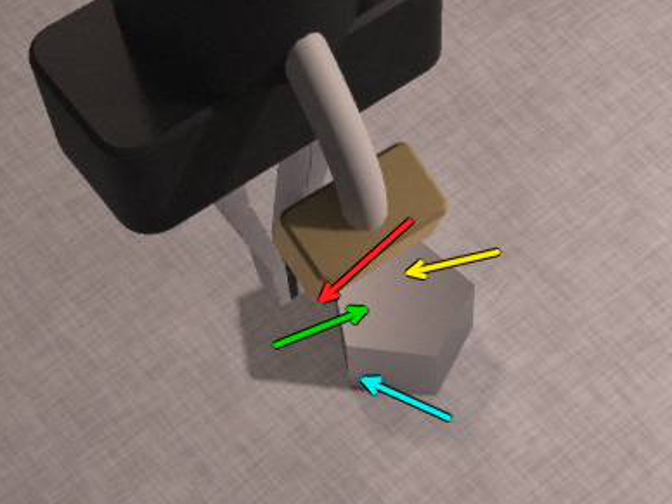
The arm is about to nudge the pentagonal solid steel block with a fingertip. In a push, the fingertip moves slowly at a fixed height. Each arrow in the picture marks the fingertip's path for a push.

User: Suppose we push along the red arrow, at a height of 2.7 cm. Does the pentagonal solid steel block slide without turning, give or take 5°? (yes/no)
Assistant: no
